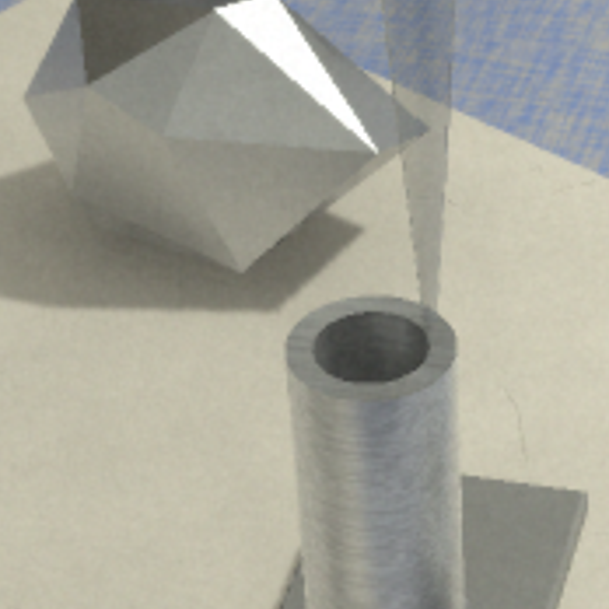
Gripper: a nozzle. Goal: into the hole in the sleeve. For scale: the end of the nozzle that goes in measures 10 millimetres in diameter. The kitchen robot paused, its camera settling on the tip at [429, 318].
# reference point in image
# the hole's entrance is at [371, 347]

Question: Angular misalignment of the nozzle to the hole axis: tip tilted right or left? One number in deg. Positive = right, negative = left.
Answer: 0.0
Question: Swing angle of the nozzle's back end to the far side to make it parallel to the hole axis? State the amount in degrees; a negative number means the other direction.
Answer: 0.0
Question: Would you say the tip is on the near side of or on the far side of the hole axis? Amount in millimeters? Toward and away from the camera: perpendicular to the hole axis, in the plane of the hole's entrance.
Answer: far side, 4 mm
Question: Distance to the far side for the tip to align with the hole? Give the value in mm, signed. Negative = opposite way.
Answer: -4
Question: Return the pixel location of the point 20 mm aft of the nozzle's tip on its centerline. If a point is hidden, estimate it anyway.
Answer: [425, 195]
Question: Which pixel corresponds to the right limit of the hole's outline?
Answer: [429, 345]
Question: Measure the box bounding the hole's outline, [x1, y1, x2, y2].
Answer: [312, 312, 429, 383]
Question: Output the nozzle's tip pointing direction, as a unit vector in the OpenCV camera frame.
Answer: [0.01, 0.69, 0.72]
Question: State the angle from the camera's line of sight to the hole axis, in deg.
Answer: 52.8°
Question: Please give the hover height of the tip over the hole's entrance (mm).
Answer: 1 mm
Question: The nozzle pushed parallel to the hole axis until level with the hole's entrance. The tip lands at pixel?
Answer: [430, 325]
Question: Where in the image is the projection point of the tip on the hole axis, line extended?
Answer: [370, 339]
